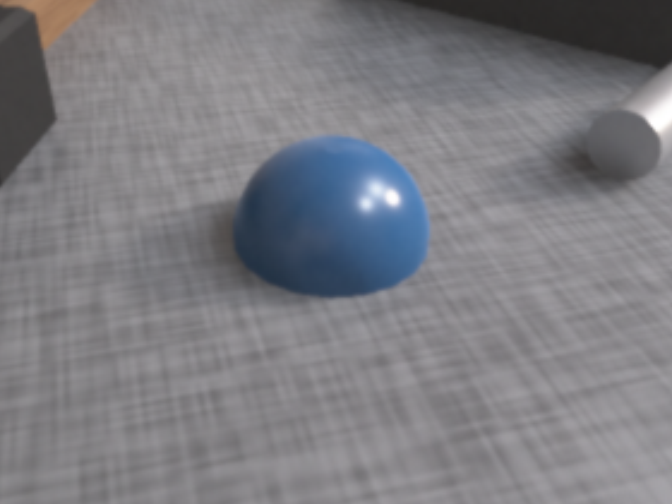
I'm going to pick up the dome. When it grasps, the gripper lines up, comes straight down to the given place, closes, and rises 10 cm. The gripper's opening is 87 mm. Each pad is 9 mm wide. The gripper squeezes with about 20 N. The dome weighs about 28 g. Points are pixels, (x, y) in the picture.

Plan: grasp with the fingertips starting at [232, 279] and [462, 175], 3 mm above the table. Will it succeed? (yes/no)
yes
